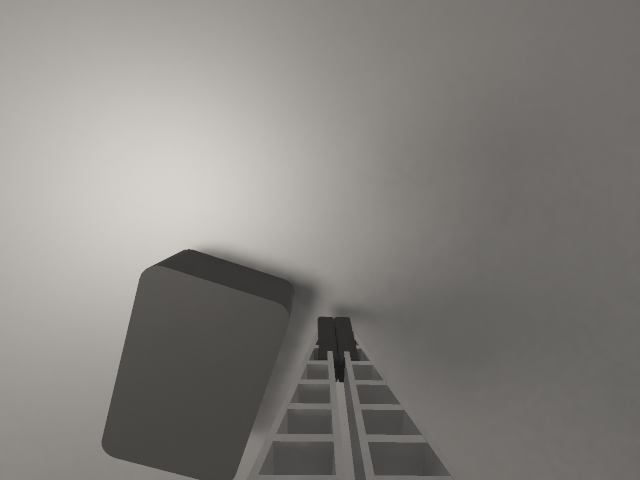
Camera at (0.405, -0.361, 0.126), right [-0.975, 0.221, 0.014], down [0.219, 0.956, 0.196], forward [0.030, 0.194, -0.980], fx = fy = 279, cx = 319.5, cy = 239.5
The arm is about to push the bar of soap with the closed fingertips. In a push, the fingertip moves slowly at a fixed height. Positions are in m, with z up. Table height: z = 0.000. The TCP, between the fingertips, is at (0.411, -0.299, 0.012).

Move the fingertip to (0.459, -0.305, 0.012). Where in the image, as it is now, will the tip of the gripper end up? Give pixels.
(226, 336)

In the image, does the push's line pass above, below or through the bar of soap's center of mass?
Above it

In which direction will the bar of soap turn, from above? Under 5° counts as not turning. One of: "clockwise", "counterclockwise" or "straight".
counterclockwise

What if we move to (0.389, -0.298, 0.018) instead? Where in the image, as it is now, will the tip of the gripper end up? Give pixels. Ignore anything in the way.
(385, 323)

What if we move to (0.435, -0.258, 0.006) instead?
(303, 403)
